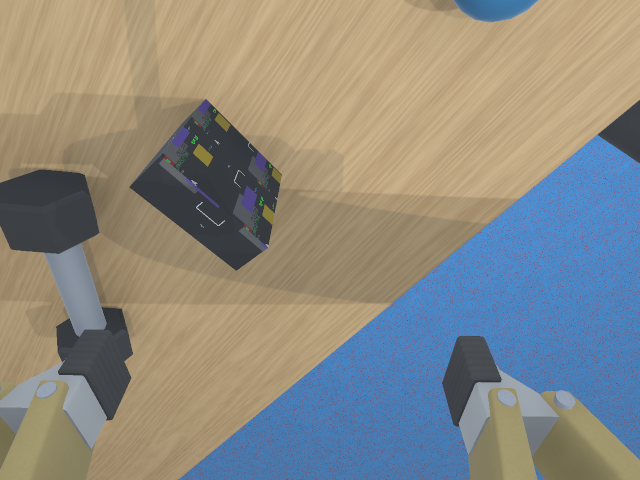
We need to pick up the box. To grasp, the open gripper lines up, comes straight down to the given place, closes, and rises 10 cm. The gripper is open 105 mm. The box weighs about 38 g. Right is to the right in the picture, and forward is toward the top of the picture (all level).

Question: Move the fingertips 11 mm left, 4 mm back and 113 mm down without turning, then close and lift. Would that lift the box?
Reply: No.

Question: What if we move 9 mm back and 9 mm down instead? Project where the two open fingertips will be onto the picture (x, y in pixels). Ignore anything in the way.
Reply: [140, 349] and [437, 354]

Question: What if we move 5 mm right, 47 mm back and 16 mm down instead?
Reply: [181, 395] and [429, 399]
